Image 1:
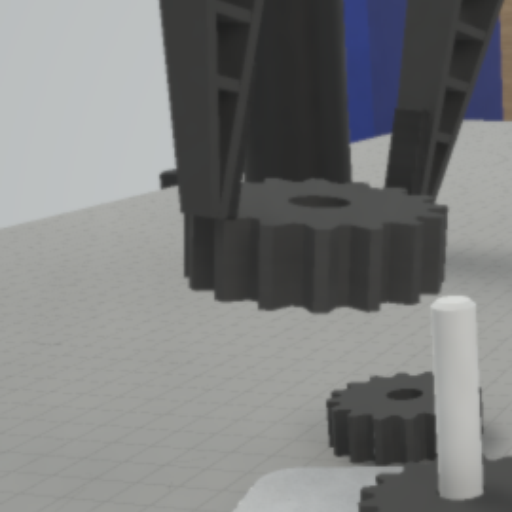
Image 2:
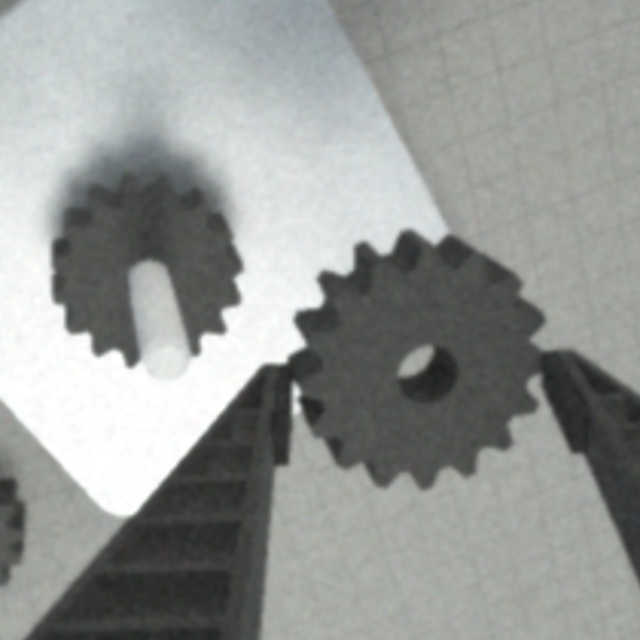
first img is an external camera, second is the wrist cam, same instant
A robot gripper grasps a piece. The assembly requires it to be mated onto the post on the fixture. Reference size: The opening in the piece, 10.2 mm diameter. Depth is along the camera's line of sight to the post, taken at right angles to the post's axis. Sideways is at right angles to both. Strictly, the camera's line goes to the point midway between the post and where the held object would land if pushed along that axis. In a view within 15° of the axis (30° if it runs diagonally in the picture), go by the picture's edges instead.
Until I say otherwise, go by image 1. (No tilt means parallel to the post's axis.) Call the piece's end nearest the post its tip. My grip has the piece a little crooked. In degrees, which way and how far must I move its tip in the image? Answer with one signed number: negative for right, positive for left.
-5°

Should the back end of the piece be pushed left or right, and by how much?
Left, 5°

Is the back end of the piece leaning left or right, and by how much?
Right, 5°

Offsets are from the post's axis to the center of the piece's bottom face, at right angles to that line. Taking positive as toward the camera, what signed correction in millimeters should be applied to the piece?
-33 mm

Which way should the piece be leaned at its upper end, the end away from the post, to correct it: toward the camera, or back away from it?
Back away from it

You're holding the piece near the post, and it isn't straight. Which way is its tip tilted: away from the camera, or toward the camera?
away

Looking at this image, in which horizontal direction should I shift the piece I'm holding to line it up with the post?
To the right.
